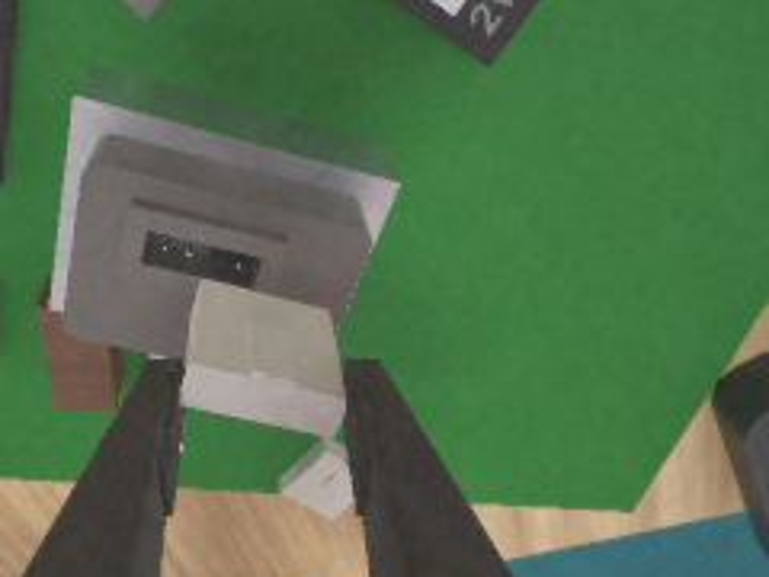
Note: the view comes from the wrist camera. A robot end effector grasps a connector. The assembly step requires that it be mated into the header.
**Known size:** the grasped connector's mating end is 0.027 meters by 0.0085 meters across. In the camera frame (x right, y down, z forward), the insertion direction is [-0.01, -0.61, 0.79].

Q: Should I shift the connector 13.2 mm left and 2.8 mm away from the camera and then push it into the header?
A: No. Swing the connector's rear end 2° away from the camera, pivoting on its leading end. Then make that move, and guide it straight in.
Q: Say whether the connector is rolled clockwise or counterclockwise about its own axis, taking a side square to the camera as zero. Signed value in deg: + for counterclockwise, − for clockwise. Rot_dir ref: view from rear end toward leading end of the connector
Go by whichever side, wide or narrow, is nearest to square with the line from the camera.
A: -19
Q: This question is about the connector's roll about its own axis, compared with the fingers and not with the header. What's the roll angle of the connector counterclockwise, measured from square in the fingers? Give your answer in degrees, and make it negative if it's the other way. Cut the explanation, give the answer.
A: -17
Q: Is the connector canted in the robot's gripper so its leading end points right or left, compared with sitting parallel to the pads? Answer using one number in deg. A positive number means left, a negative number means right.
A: 1
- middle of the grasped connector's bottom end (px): x=260, y=311
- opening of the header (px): x=201, y=260
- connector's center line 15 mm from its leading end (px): x=262, y=353
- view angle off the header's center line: 30°
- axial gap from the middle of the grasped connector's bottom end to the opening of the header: 24.2 mm
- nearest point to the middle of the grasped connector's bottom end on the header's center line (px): x=195, y=319
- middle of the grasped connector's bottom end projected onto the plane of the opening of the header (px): x=258, y=253
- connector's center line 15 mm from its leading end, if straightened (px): x=261, y=355
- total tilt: 2°
